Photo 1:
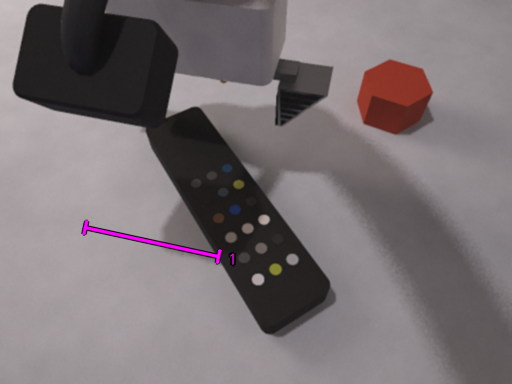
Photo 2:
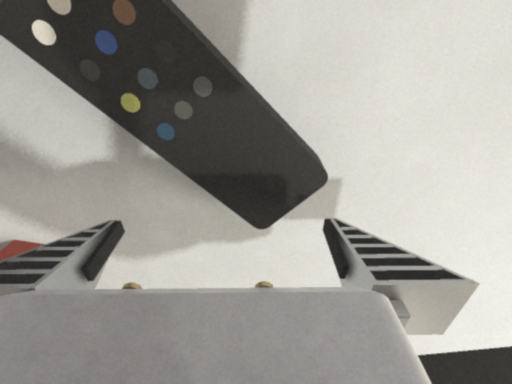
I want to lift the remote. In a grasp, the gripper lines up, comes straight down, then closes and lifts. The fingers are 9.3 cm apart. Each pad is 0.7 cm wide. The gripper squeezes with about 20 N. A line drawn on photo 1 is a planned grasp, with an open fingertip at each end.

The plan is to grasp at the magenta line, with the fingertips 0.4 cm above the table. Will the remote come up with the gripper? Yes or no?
No
